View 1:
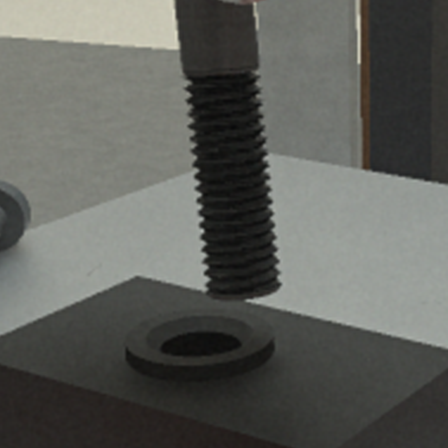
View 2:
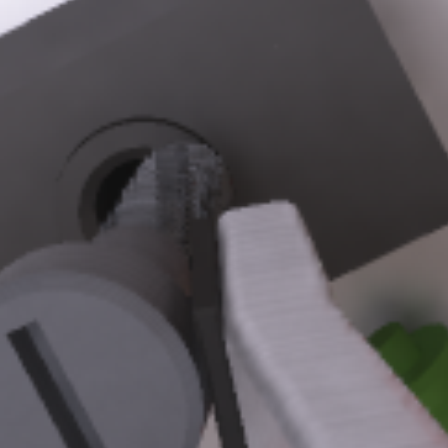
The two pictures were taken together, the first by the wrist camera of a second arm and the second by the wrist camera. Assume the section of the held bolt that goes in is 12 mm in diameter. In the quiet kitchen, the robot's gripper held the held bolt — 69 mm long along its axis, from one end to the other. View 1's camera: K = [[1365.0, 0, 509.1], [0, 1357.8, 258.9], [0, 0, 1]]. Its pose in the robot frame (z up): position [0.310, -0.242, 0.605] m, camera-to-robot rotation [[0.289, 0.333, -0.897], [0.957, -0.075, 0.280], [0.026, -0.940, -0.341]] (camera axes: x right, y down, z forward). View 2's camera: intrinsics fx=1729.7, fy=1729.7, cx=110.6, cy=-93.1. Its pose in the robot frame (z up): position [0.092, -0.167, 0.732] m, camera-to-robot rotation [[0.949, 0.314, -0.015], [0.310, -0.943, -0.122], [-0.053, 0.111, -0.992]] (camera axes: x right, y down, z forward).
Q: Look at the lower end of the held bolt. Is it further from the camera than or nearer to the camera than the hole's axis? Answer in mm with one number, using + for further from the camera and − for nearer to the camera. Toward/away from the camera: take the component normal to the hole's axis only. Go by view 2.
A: -5.9

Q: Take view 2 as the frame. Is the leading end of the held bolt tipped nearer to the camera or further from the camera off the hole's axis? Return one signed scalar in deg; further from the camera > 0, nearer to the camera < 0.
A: -1

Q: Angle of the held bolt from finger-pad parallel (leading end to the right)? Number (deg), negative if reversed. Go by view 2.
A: 7
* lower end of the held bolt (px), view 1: (244, 291)
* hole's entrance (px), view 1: (200, 335)
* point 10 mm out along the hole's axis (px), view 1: (196, 277)
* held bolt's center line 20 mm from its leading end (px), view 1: (231, 166)
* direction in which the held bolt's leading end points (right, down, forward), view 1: [0.05, 0.97, 0.24]
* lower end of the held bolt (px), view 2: (184, 187)
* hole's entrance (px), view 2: (144, 211)
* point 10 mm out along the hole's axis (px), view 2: (141, 235)
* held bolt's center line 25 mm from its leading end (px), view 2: (151, 249)
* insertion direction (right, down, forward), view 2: [0.05, -0.11, 0.99]
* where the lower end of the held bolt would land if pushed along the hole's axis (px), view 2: (185, 169)
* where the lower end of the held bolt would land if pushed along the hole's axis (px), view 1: (246, 339)
